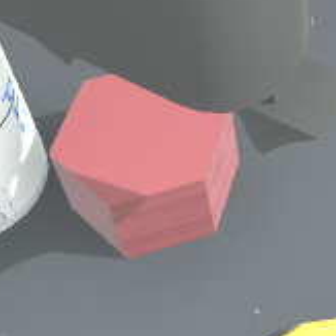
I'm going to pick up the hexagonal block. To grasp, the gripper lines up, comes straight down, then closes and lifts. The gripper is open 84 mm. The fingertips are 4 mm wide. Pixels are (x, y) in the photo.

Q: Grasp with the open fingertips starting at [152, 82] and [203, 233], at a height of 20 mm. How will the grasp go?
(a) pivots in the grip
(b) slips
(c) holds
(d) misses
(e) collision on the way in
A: c
